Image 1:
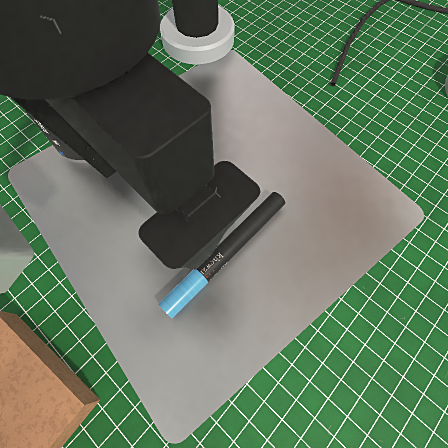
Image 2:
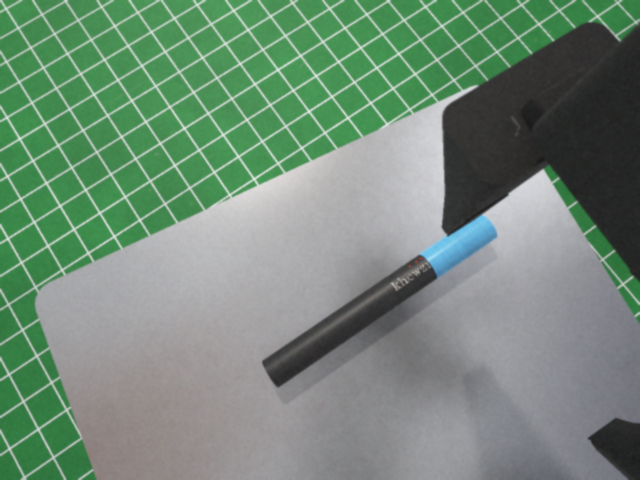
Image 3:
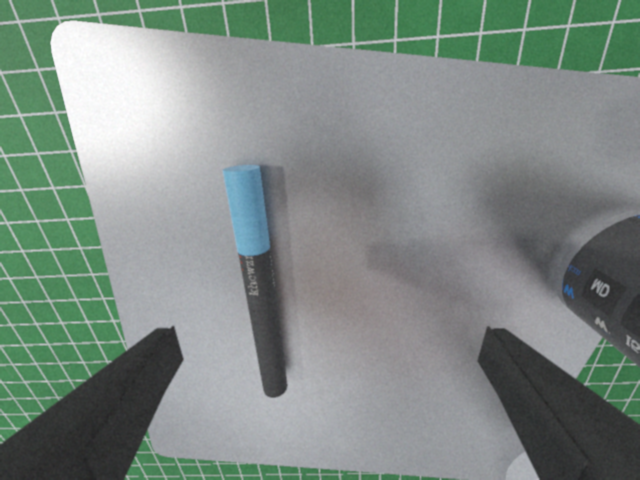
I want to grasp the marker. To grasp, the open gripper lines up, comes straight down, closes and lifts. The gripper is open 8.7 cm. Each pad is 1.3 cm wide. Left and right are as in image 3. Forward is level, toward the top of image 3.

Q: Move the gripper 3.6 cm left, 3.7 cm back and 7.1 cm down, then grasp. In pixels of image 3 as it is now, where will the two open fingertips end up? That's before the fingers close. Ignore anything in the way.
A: (188, 299) and (340, 298)

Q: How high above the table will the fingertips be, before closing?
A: 0.4 cm

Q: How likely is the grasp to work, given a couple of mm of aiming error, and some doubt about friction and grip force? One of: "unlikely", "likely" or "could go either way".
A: likely
